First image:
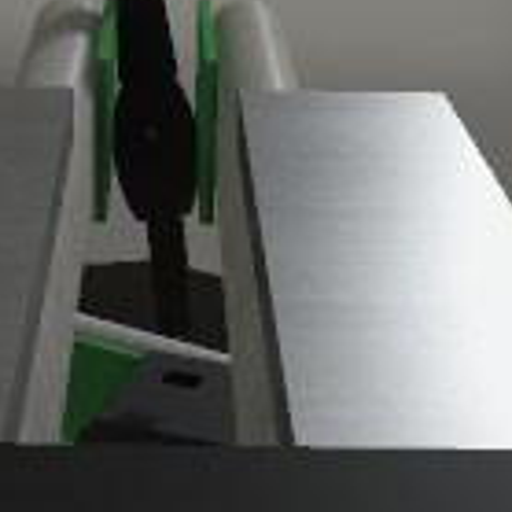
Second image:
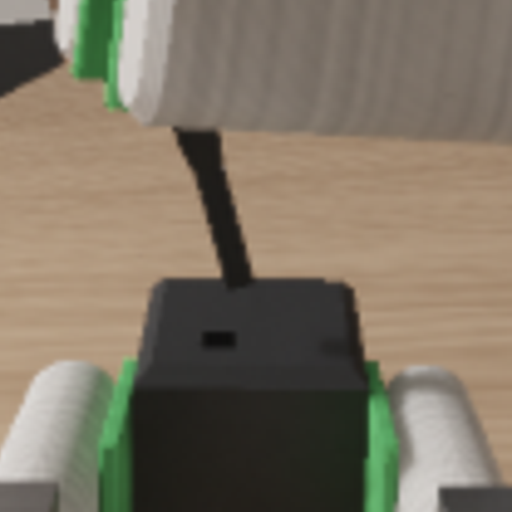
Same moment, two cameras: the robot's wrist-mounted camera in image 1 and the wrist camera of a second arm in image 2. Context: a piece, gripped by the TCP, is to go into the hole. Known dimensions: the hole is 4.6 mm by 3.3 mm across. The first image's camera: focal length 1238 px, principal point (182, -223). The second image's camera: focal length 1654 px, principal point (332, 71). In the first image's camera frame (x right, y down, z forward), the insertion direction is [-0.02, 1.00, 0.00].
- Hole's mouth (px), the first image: (181, 379)
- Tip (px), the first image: (177, 332)
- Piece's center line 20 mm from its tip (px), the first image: (157, 155)
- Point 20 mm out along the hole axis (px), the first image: (185, 209)
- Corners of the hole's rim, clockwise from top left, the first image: (167, 369), (204, 376), (196, 389), (158, 382)
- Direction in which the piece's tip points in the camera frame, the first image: [0.12, 0.94, -0.31]
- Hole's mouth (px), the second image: (219, 339)
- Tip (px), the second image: (238, 276)
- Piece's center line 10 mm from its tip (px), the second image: (213, 185)
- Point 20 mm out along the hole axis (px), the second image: (222, 131)
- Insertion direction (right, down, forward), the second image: [-0.03, 0.98, 0.21]
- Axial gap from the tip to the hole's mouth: 6.2 mm
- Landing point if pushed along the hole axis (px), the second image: (237, 340)
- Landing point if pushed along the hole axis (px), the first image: (176, 385)
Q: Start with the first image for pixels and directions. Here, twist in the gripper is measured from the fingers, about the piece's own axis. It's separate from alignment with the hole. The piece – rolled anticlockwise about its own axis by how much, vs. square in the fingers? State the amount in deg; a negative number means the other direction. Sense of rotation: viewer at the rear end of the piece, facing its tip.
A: -14
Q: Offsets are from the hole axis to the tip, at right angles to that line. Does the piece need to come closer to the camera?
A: No.
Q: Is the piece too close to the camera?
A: Yes.
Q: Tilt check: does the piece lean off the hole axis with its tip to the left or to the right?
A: Right
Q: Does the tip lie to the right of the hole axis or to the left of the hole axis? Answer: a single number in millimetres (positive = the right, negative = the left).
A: -0.6
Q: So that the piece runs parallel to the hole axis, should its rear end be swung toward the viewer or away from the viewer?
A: Toward
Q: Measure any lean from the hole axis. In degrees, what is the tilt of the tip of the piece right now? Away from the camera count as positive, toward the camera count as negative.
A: -18°
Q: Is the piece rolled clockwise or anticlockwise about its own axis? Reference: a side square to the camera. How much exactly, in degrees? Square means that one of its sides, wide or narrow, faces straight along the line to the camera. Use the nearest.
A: Hard to tell from this view: probably between 25° clockwise and 25° anticlockwise. A closer look or another angle would help.
